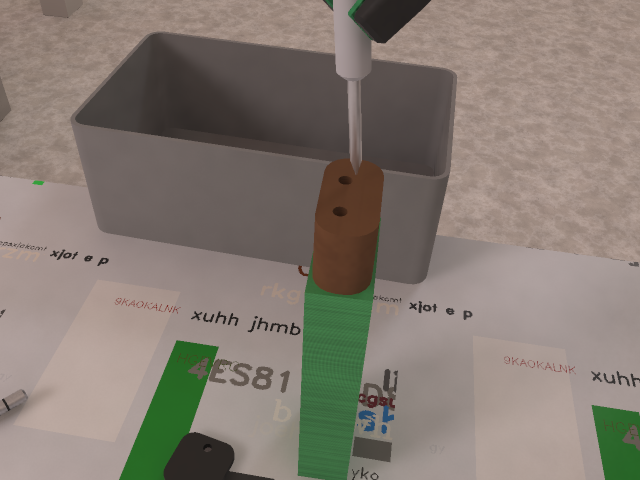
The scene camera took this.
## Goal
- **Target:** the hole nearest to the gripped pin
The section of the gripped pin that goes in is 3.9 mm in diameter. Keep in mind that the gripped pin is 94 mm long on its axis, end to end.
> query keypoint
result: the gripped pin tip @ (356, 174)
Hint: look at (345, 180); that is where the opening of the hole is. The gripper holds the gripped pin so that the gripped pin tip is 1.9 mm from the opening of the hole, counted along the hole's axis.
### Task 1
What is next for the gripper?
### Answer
Tilt the gripped pin's upper end 6 degrees to the right, pivoting on its leading end. Shift the gripped pin 3.3 mm to the left and 1.2 mm nearer to the camera. Then push it straight in.

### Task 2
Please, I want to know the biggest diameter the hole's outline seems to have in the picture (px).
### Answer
14

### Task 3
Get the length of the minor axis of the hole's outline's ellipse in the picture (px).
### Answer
9

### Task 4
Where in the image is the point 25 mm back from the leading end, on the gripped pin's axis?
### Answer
(354, 105)

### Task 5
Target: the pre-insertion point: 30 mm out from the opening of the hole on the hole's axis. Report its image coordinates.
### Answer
(352, 98)

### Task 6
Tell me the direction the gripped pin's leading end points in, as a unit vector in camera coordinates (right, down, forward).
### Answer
[0.06, 0.75, 0.66]

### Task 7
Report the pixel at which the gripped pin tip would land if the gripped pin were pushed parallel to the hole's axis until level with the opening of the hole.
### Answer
(355, 178)

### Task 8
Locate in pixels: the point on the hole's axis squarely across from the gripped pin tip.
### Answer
(345, 175)
